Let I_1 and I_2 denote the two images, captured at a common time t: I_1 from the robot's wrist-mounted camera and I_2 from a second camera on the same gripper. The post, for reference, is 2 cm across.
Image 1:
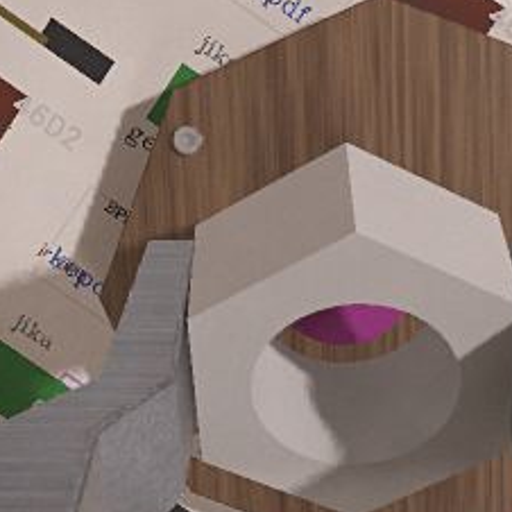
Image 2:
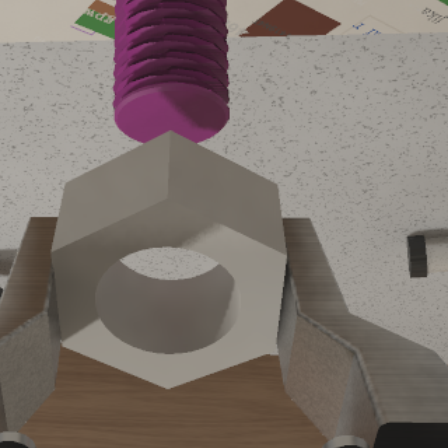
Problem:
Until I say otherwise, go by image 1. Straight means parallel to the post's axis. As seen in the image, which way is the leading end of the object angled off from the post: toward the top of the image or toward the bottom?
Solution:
top
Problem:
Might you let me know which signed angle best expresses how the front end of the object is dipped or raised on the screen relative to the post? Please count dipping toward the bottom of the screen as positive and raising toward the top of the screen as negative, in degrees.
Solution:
-29.2°
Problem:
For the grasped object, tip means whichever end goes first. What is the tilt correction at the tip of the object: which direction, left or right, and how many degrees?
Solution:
Right, 2.3°
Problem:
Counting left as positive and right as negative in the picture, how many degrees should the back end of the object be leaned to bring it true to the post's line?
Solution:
2.3°
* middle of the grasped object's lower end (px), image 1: (346,289)
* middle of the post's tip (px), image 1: (342,271)
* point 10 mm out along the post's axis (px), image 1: (343,279)
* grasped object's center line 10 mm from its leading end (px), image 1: (351,345)
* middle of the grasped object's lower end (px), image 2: (170,230)
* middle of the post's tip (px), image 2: (171,120)
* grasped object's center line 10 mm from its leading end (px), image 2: (168,271)
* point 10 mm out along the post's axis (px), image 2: (171,174)
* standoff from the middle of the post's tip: 19.9 mm
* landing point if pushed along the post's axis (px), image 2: (170,120)
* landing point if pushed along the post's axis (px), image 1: (343,272)
